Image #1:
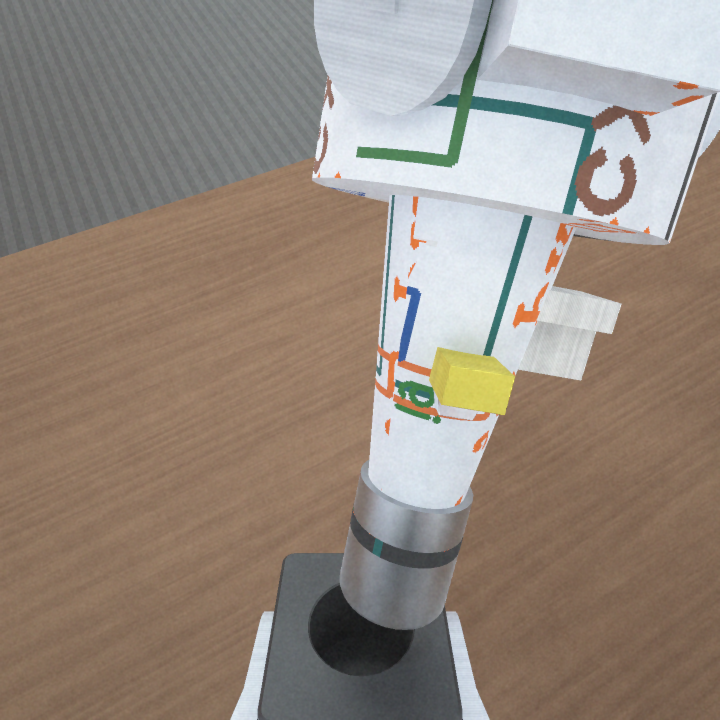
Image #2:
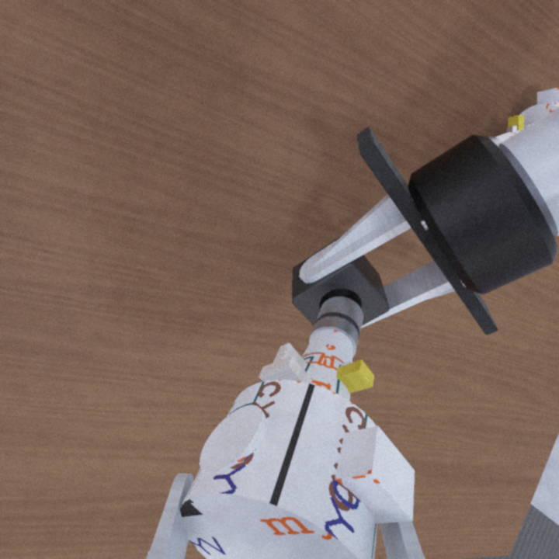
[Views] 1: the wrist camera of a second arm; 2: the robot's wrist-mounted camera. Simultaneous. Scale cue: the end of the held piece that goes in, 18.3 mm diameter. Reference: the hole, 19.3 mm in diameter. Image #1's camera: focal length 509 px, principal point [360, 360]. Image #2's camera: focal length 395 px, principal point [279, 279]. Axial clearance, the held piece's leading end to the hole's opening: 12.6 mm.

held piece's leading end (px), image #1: [391, 589]
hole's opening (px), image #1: [361, 622]
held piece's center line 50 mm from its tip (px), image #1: [458, 303]
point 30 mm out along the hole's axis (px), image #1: [361, 499]
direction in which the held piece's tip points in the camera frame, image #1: [-0.18, 0.95, 0.26]
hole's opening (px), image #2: [340, 306]
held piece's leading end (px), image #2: [342, 313]
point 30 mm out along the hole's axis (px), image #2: [347, 352]
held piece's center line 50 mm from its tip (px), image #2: [314, 403]
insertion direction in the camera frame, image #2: [0.04, -0.56, 0.83]
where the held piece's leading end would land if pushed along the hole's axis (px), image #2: [339, 295]
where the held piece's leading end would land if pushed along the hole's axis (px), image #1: [389, 637]
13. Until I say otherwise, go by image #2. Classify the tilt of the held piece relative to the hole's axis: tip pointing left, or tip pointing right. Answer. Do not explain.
right
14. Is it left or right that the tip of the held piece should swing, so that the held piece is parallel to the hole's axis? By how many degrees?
left, 15 degrees
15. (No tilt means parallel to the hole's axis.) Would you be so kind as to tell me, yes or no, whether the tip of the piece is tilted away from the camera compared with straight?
Yes
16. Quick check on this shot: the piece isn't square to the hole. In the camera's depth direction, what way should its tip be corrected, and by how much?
Toward the camera, 4°
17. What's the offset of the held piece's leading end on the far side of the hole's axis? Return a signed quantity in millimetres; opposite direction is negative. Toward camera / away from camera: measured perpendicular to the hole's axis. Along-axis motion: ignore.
-5.8
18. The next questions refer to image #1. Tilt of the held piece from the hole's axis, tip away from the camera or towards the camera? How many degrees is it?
towards, 12 degrees
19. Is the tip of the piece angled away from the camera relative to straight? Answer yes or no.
no
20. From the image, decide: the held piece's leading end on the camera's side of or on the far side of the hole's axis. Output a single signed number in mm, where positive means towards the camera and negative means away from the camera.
2.7
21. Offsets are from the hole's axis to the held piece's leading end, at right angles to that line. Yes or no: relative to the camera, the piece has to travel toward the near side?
No
